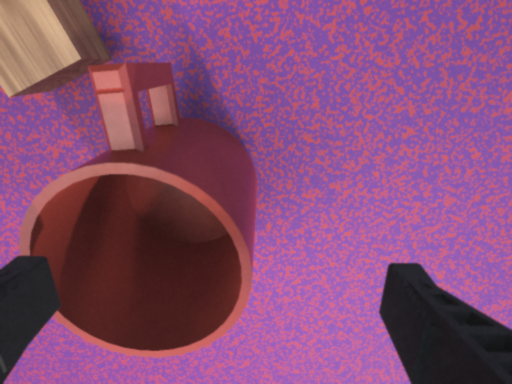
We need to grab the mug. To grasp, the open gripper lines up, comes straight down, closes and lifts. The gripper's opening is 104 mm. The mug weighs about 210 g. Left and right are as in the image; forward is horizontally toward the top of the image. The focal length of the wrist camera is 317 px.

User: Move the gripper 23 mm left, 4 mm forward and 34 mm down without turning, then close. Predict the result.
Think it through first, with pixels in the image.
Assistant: Open fingertips: (48, 221) and (297, 225)
Their height above the table: 60 mm
Way in: clear.
The fingers overlap it by 25 mm from their tips.
Width at the pads: 79 mm
Once gripped, the pads press on it head-on.
Weight: about 210 g
Center of mass: (172, 200), 2 mm horizontally from the middle of where it's gripped
The pads can hold that.
Answer: It's held firmly, and lifts cleanly.

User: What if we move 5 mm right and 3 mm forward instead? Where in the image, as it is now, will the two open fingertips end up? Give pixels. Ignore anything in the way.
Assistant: (68, 273) and (401, 280)

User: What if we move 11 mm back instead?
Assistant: (63, 308) and (377, 316)

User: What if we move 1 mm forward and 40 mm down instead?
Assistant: (111, 221) and (350, 225)

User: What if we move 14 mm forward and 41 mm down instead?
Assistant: (106, 193) and (354, 196)

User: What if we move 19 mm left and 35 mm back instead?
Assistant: (27, 359) and (314, 367)

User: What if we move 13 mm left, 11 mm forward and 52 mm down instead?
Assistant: (90, 189) and (317, 192)
